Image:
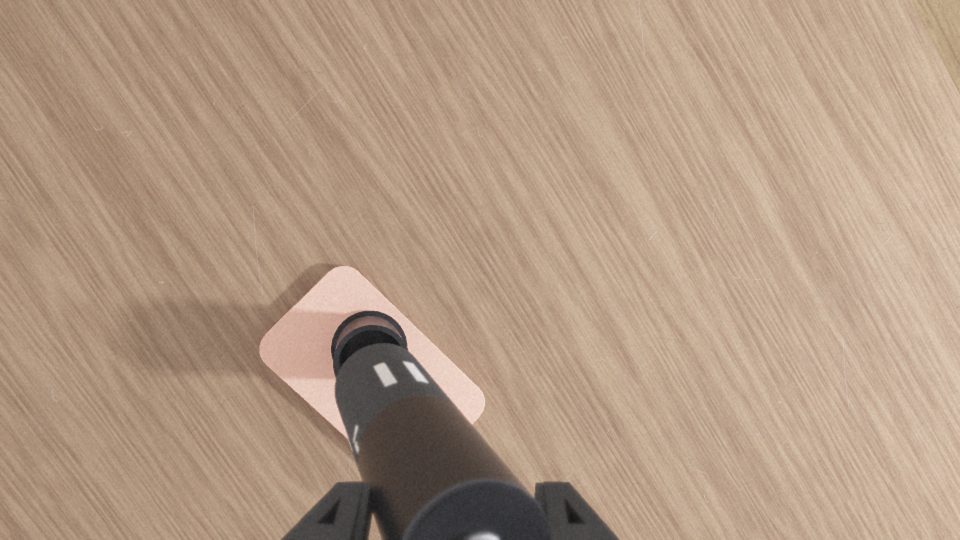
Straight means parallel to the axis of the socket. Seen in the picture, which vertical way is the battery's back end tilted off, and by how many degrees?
Down, 8°

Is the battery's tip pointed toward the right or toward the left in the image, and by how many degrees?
Toward the left, 8°

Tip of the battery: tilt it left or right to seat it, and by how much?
Right by 8°

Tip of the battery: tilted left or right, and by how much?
Left by 8°

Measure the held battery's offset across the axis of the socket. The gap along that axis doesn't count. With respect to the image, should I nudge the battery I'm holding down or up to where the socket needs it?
down

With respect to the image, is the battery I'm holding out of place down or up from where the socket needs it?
up
